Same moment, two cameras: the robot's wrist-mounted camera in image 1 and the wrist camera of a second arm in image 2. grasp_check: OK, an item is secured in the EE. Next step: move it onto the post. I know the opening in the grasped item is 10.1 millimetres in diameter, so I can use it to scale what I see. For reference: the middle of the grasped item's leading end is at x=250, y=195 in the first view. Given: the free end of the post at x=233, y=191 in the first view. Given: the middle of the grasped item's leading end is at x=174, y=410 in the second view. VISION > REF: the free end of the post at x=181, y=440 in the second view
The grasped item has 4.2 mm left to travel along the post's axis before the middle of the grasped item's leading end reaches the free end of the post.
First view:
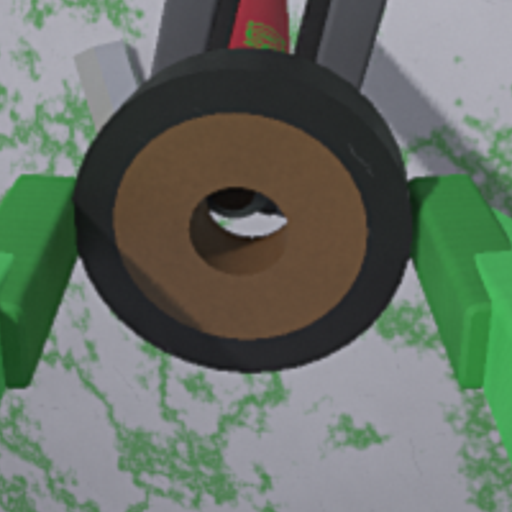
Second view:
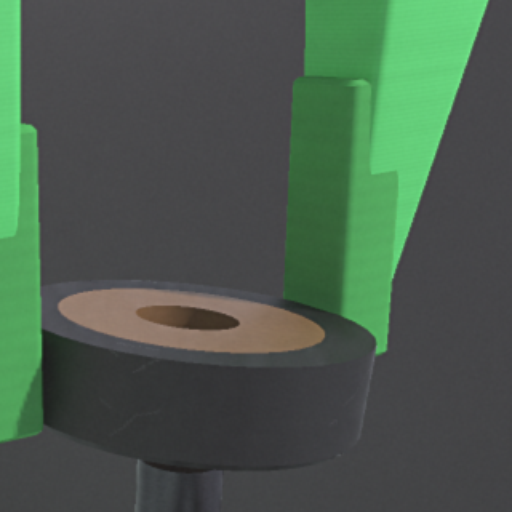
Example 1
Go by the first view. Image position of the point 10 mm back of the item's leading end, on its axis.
x=238, y=232
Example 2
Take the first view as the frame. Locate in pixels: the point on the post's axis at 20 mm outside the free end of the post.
x=223, y=269
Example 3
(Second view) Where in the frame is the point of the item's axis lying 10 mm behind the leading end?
x=186, y=317
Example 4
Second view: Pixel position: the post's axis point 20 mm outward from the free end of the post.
x=191, y=257
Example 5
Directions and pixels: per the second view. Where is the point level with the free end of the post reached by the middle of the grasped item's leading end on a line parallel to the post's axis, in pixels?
x=172, y=448
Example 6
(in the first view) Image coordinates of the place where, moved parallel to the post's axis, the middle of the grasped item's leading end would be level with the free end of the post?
x=251, y=181
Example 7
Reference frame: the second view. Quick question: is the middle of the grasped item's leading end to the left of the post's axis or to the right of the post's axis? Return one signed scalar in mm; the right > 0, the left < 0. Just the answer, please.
-0.8
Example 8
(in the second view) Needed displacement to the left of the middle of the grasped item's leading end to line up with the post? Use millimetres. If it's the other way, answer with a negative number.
-0.8
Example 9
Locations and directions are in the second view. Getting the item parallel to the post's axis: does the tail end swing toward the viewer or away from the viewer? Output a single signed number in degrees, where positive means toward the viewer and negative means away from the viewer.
2.8
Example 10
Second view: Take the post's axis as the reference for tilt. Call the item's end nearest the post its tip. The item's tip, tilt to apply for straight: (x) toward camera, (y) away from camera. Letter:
y
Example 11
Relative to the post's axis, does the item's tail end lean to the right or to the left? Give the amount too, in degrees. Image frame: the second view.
4.3° right
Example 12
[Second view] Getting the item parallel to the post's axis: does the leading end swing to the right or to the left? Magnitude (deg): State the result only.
4.3° right
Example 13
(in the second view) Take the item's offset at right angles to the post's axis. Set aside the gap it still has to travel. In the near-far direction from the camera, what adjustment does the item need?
Move it farther from the camera.
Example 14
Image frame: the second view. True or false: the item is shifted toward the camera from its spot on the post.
True
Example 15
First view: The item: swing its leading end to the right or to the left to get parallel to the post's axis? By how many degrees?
5.1° left
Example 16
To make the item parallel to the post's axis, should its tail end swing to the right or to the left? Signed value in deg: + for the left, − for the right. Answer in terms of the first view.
-5.1
